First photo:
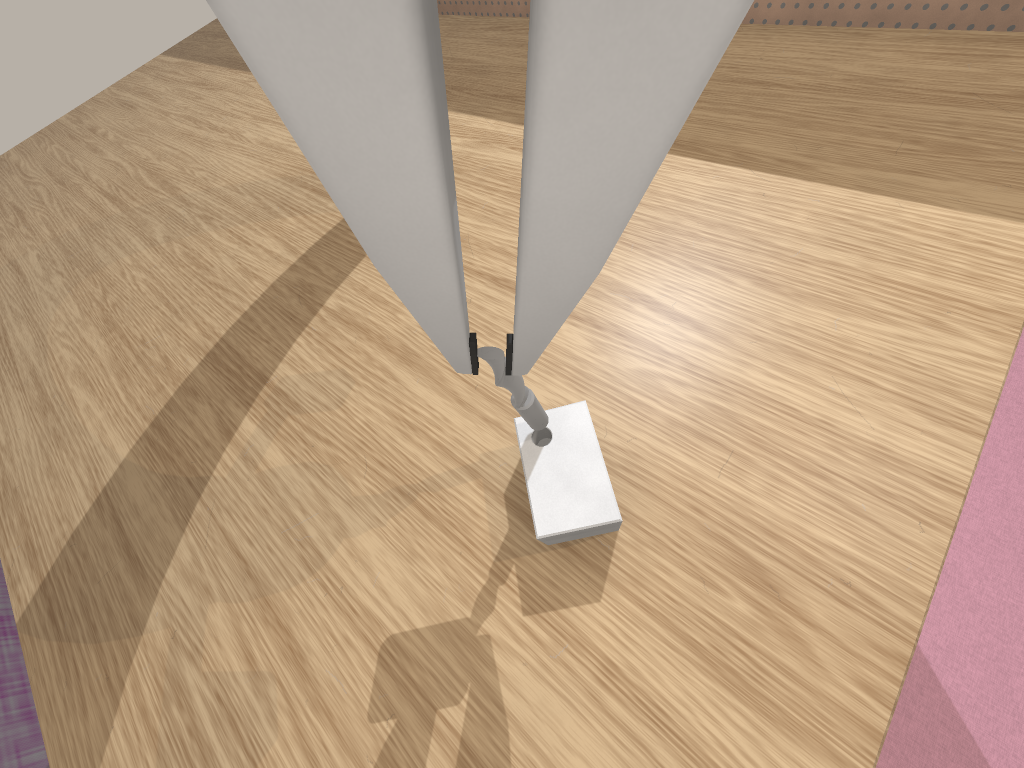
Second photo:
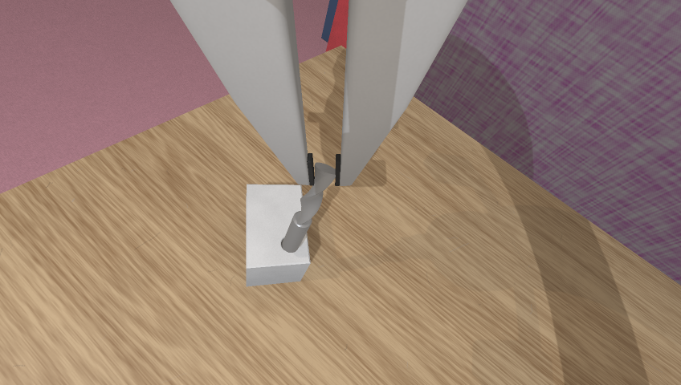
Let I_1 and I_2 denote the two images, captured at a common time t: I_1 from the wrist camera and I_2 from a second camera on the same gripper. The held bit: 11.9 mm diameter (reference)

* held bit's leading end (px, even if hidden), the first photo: (538, 421)
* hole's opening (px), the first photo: (541, 436)
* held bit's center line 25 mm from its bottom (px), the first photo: (528, 406)
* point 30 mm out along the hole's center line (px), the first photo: (533, 417)
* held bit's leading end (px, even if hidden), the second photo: (290, 245)
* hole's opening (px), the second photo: (289, 243)
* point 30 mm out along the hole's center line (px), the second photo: (295, 225)
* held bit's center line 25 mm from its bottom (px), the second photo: (298, 228)
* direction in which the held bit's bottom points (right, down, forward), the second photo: [-0.34, 0.58, 0.74]
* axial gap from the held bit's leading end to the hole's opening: 9.9 mm
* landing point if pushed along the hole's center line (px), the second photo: (288, 250)
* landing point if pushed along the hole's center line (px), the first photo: (541, 427)

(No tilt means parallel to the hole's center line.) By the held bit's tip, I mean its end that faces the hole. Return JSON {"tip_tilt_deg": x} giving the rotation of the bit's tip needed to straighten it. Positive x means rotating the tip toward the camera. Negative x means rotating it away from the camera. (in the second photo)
{"tip_tilt_deg": -5}

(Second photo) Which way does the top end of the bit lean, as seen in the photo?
Right

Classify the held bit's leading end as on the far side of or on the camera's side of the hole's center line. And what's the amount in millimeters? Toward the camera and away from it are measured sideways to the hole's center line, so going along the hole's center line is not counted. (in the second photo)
5.8 mm to the camera's side

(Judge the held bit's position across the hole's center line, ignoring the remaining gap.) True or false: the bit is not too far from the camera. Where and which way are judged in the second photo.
True

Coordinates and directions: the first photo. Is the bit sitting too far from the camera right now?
Yes

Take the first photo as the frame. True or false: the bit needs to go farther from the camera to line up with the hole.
False
